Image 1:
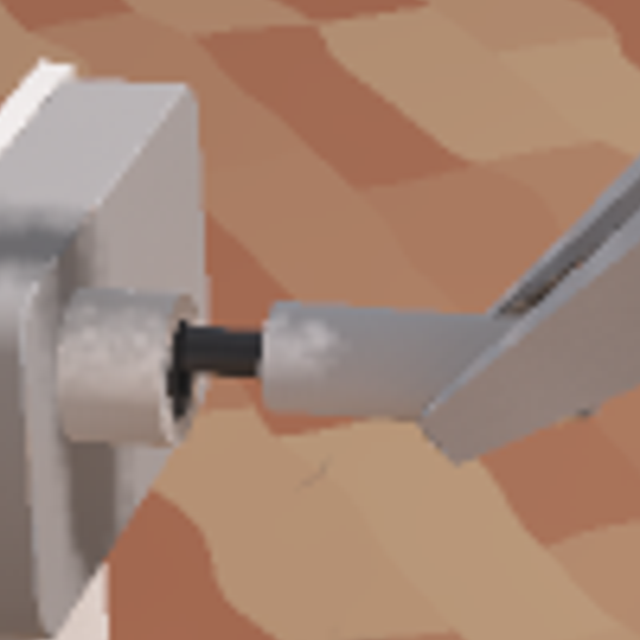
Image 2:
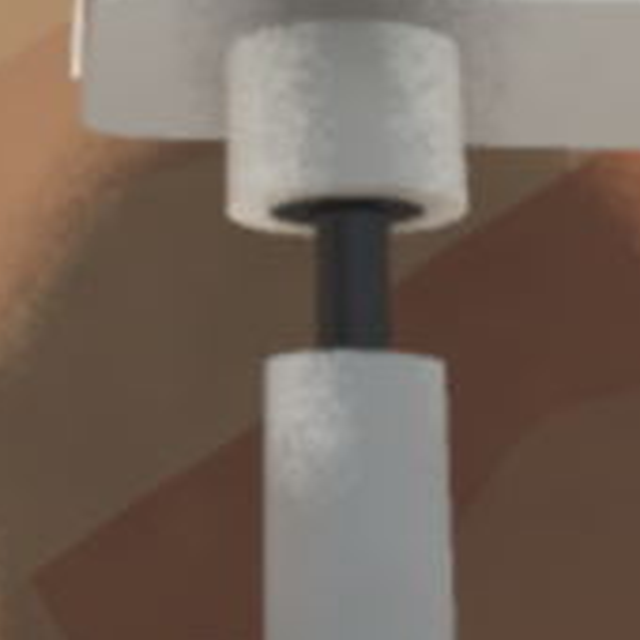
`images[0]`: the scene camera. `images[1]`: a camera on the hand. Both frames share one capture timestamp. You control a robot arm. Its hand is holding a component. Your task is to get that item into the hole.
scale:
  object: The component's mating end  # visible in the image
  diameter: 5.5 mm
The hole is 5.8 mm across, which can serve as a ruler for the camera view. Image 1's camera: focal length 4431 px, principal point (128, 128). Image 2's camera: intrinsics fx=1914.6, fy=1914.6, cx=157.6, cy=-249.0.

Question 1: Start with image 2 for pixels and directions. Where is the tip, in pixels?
(352, 206)
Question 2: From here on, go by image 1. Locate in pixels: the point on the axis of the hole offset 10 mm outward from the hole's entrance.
(266, 376)
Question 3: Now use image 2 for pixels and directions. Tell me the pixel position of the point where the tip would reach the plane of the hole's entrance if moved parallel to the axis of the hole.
(351, 204)
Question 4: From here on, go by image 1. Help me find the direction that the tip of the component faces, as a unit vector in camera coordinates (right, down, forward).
[-0.95, -0.06, 0.29]
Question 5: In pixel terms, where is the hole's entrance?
(181, 370)
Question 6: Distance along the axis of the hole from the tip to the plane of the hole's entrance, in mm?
0 mm
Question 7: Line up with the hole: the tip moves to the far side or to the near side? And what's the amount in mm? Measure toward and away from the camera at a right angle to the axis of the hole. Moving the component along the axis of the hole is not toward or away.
far side, 1 mm
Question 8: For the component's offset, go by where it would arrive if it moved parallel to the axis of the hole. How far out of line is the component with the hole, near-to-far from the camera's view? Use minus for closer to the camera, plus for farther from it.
-1 mm
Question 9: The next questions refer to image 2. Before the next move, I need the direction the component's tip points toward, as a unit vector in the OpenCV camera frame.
[0.03, -0.90, 0.43]
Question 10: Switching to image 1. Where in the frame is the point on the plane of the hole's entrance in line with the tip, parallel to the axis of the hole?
(179, 348)
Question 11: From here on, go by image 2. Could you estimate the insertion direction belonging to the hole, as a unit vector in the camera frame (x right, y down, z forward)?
[0.01, -0.90, 0.43]
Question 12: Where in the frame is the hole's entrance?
(346, 212)
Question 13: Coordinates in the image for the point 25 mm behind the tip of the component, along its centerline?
(358, 581)
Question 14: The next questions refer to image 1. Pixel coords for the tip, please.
(181, 349)
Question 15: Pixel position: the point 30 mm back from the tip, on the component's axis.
(440, 368)
